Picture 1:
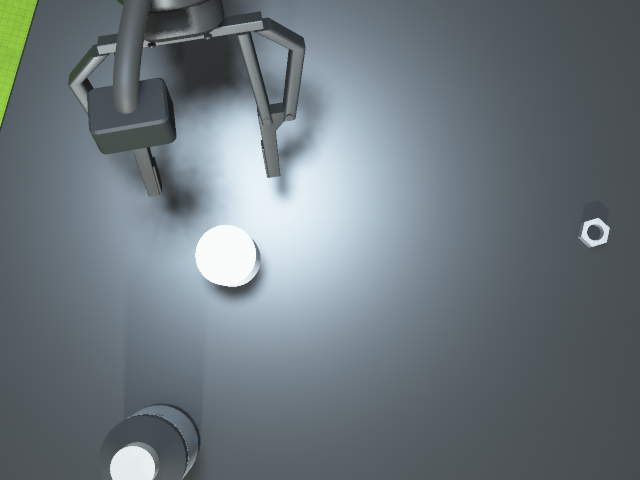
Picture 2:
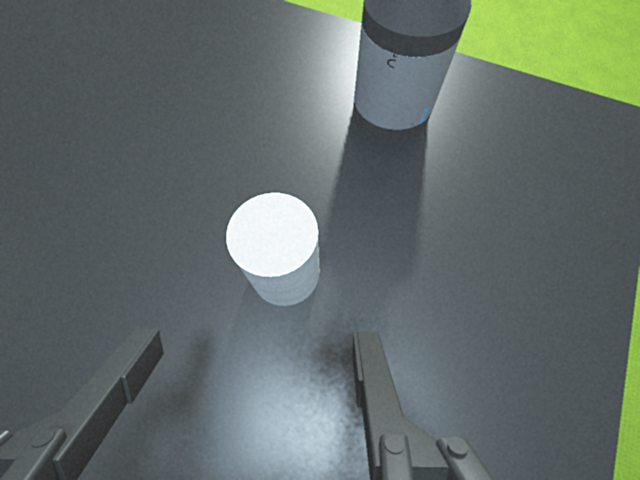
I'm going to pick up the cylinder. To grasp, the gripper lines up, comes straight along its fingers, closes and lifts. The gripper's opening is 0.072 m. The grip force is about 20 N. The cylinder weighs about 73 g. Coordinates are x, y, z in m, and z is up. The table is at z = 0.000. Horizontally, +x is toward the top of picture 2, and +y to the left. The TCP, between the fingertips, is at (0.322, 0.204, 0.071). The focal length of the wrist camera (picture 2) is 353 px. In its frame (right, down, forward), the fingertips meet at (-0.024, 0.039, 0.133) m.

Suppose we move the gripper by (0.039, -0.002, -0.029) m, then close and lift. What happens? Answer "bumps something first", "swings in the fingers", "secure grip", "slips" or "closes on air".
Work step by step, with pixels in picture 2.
Open fingertips: (204, 268) and (349, 269)
Their height above the table: 0.042 m
Way in: clear.
The fingers overlap it by 0.019 m from their tips.
Width at the pads: 0.038 m
Once gripped, the pads press on it about 25° from head-on.
Weight: about 73 g
Center of mass: (279, 255)
The pads can hold that.
Answer: secure grip
